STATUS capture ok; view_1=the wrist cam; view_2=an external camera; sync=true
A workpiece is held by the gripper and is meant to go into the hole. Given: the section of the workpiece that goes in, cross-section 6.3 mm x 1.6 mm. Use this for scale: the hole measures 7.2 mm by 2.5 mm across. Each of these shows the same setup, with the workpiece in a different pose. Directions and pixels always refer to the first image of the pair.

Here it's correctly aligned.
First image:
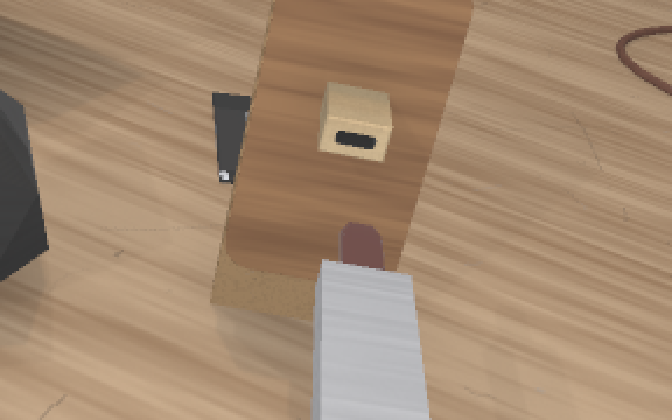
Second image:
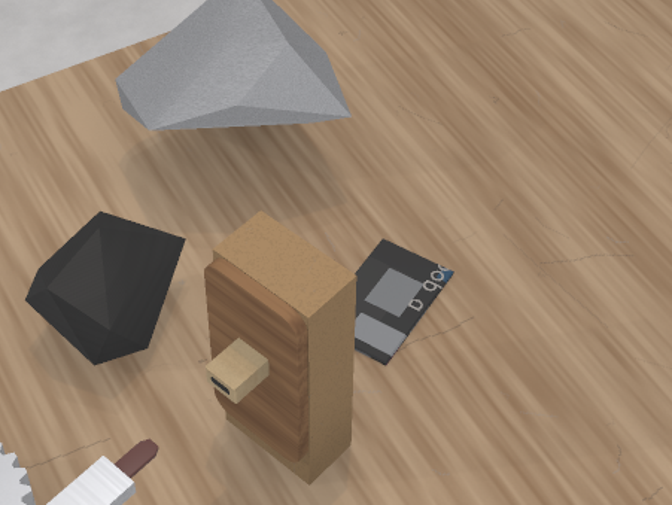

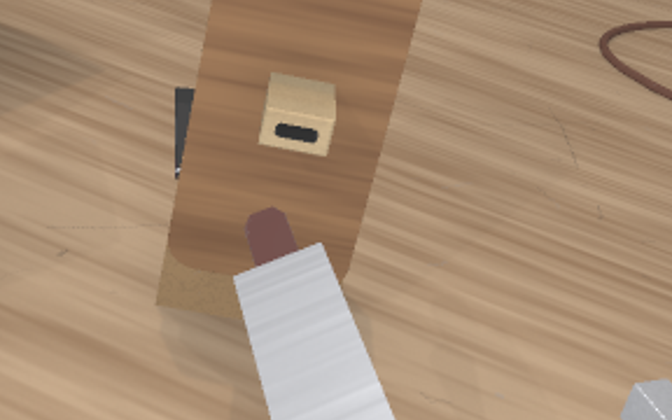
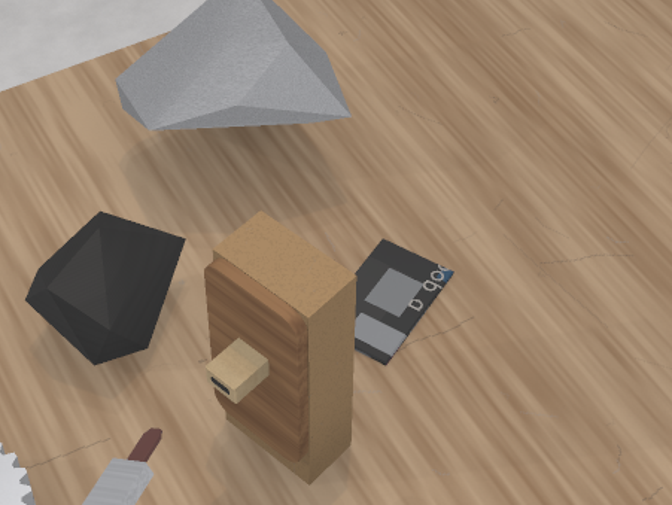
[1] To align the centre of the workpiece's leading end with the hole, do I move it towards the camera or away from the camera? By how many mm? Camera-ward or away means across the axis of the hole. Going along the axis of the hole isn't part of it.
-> 1.8 mm towards

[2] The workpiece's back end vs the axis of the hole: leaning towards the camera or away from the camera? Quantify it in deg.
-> 3° away

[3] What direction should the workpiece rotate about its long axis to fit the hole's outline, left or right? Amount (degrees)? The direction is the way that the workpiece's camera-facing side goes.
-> 26° right
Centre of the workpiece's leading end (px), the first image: (261, 213)
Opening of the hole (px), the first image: (296, 133)
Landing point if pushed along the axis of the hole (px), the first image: (271, 139)
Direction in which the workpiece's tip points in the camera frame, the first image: [-0.29, -0.41, 0.86]

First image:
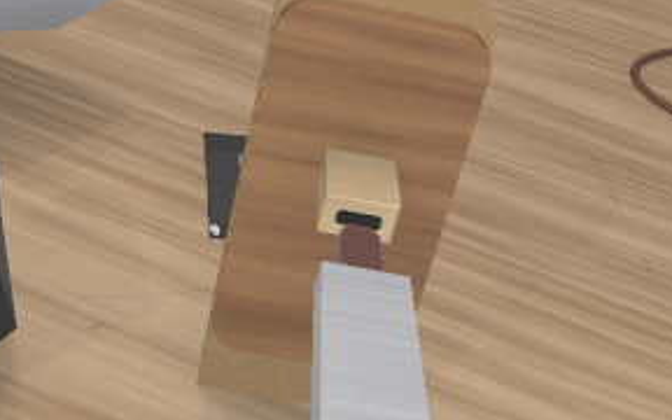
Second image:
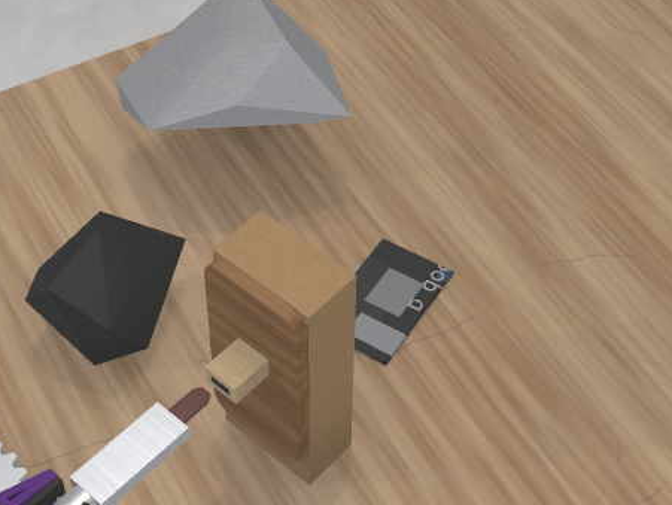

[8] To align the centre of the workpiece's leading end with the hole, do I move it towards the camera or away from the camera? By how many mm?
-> 2.0 mm away

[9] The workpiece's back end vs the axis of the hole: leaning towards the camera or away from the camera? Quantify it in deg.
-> 0°

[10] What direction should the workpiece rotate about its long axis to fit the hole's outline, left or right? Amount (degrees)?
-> 1° left
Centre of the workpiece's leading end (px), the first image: (358, 228)
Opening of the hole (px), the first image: (358, 220)
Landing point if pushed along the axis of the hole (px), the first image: (357, 209)
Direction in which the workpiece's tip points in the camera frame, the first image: [-0.02, -0.35, 0.94]

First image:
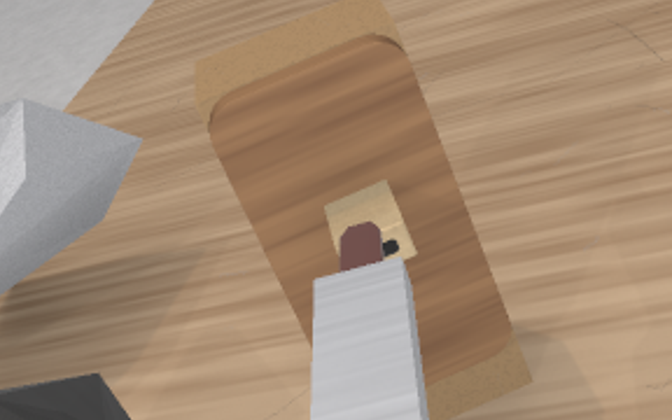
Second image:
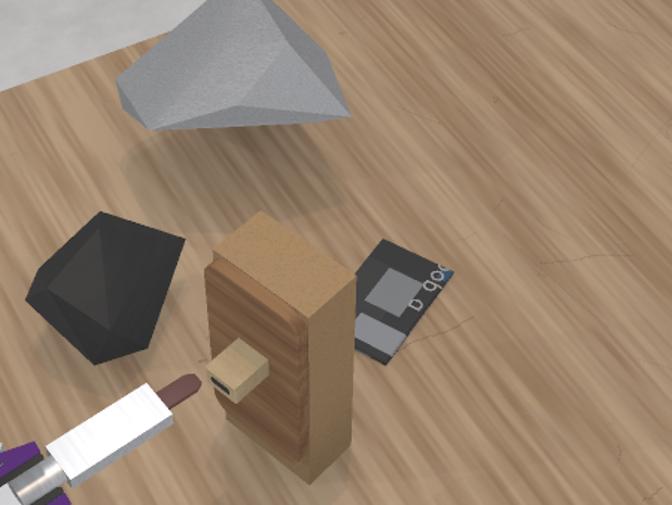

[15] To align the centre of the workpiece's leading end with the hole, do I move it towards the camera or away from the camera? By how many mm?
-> 10.9 mm away

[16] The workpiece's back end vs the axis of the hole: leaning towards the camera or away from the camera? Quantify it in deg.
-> 1° away

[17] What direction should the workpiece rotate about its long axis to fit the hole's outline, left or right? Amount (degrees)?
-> 3° left
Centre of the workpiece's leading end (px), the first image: (360, 226)
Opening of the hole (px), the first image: (377, 253)
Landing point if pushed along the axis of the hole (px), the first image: (351, 201)
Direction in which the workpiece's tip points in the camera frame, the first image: [-0.02, -0.36, 0.93]

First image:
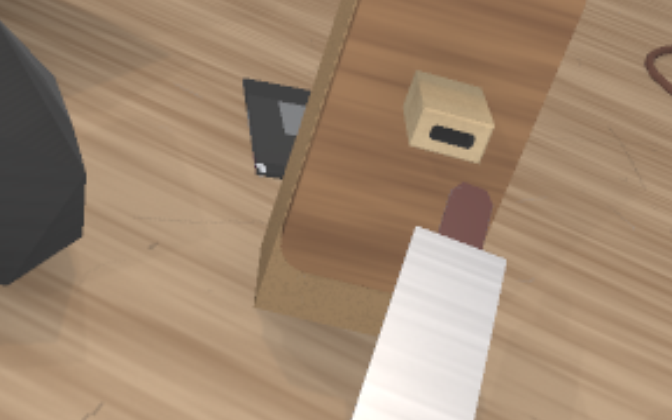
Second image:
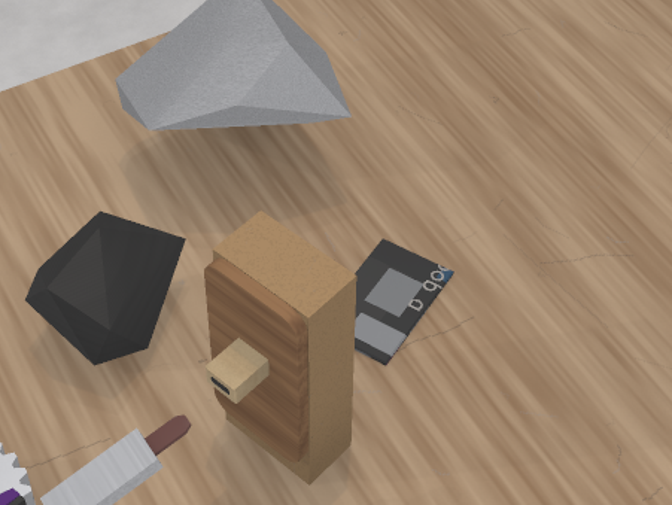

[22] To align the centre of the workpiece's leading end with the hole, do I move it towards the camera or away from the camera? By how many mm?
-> 0.8 mm towards

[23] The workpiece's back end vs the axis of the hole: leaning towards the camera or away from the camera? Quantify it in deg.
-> 6° away

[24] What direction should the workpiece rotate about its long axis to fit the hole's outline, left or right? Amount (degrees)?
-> 4° right
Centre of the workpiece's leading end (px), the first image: (474, 188)
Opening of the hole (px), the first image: (452, 137)
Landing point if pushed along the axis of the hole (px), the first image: (460, 139)
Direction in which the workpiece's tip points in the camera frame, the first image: [0.30, -0.51, 0.81]

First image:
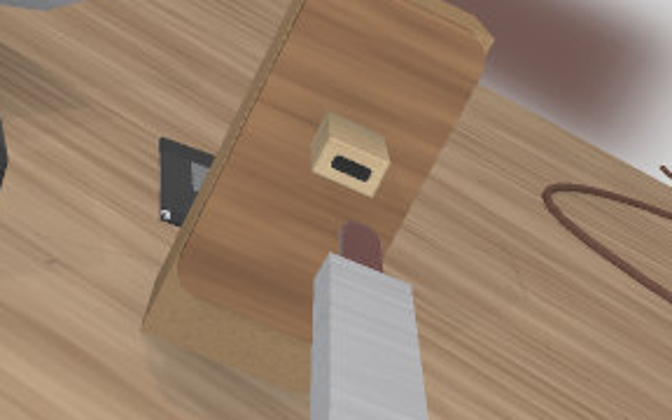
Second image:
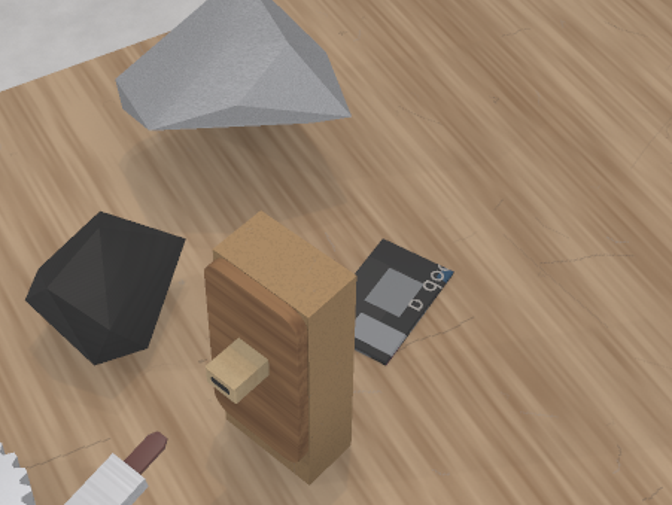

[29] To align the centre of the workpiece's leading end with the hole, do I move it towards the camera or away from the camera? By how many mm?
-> 0.1 mm away

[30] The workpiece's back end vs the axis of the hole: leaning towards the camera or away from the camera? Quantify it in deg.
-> 8° away

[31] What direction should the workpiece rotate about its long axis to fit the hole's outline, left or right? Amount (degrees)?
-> 0°
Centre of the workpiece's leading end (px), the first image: (359, 226)
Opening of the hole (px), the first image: (351, 168)
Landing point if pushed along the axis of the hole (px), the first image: (350, 167)
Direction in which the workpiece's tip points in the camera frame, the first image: [-0.02, -0.36, 0.93]
